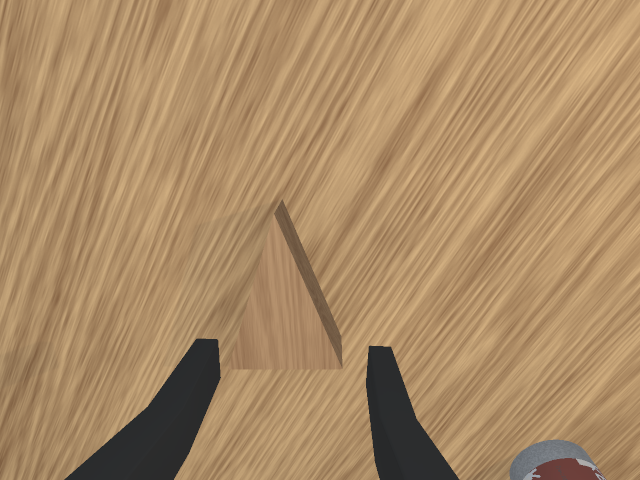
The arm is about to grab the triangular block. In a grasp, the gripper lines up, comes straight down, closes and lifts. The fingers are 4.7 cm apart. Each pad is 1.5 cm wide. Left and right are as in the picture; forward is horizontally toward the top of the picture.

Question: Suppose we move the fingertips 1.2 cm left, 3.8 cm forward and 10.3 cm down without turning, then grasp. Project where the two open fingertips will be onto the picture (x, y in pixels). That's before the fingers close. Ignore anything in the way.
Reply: (245, 182) and (332, 185)

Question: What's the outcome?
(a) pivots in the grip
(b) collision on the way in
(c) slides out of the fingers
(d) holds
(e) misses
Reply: e
